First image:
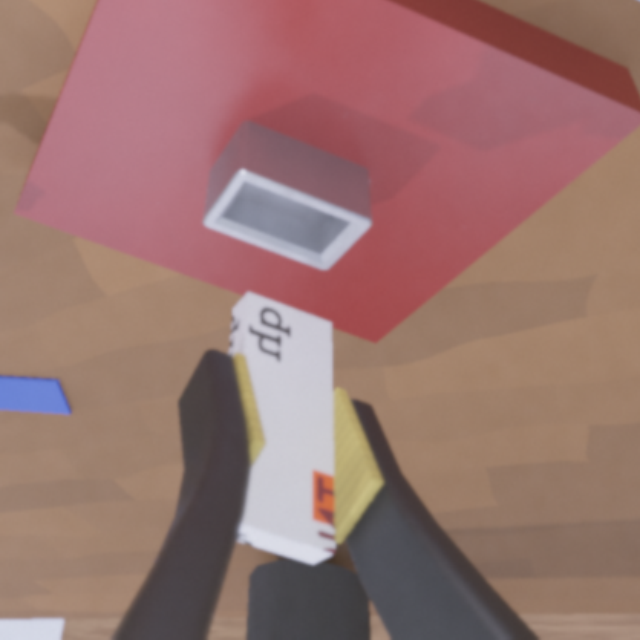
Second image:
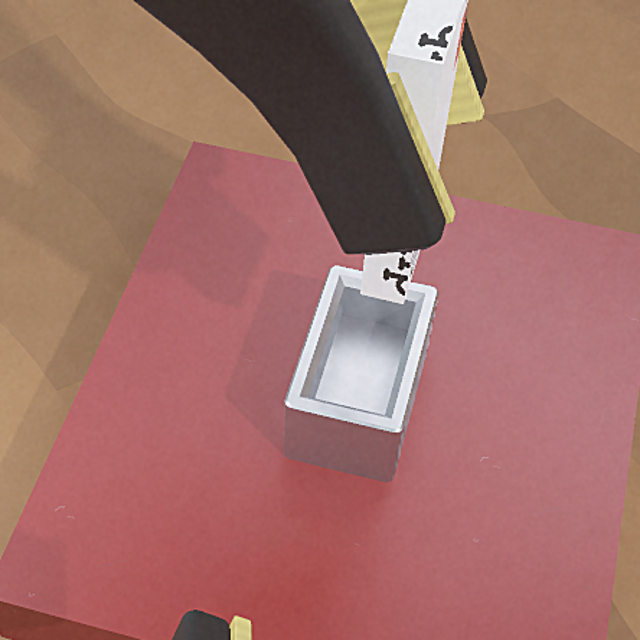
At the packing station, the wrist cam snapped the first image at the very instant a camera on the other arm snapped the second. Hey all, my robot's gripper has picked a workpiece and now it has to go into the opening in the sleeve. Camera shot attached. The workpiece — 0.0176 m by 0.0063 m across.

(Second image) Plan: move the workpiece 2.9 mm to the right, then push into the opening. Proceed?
No. That move goes the wrong way. Shift the workpiece 2.9 mm to the left. Then guide it straight in.
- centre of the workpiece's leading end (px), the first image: (282, 314)
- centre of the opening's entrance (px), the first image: (285, 224)
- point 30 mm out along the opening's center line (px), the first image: (280, 350)
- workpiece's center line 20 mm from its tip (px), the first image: (278, 411)
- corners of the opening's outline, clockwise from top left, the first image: (247, 186), (351, 226), (321, 259), (221, 221)
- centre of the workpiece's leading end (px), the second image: (395, 255)
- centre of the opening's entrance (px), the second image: (364, 343)
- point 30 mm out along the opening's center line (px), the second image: (381, 210)
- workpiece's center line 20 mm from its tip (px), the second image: (411, 152)
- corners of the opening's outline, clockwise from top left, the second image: (345, 281), (417, 297), (385, 410), (308, 392)
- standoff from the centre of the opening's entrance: 20.2 mm
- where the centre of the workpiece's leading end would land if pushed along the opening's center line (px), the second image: (383, 340)
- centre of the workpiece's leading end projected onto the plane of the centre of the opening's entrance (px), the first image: (285, 234)

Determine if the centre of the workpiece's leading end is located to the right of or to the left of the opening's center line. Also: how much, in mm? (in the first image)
0.0 mm
